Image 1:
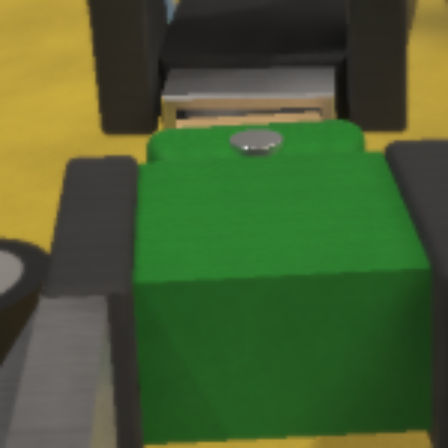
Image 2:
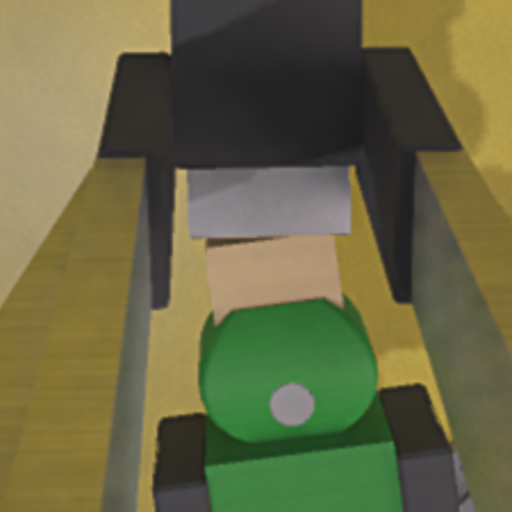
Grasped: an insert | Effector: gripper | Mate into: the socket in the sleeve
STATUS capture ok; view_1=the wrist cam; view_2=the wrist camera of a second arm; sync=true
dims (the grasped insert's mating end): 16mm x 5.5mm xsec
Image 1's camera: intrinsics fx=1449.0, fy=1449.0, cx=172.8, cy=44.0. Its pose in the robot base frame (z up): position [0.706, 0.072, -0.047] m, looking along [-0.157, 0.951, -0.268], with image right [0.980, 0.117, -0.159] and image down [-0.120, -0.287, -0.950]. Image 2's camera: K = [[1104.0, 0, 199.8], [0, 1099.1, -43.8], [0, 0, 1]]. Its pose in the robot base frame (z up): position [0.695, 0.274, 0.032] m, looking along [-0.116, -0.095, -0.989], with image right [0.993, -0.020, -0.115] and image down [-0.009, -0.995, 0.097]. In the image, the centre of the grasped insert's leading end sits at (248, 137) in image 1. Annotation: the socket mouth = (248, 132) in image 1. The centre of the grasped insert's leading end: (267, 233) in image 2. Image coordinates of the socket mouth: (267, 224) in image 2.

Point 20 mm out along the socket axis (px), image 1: (236, 207)
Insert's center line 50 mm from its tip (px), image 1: (282, 346)
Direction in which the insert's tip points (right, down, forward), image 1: [-0.01, -0.27, 0.96]
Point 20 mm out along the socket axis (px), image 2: (269, 374)
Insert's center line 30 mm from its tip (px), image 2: (299, 458)
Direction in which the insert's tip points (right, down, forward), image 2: [-0.14, -0.99, -0.08]
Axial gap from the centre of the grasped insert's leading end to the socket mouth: 1.2 mm
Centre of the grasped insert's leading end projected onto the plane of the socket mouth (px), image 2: (267, 224)
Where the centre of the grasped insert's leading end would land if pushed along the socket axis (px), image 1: (248, 133)
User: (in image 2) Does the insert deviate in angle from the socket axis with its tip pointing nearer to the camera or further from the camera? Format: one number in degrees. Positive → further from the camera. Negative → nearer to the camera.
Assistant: 2
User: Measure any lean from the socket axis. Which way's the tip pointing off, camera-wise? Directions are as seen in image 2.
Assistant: Away from the camera.
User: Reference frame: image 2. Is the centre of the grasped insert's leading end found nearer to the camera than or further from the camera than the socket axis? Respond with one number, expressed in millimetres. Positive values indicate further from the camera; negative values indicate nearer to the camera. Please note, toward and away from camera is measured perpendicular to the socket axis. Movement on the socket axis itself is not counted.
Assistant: 0.1
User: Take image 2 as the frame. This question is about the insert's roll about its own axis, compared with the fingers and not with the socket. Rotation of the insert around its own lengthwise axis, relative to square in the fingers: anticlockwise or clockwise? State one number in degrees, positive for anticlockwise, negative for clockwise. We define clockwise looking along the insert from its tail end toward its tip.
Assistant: 0
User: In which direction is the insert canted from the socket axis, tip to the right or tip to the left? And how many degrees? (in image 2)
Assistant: Left, 7 degrees
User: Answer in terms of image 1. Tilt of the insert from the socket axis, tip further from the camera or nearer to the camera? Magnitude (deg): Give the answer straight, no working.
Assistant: Further, 4 degrees
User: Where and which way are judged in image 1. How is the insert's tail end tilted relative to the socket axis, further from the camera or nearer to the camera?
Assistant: Nearer
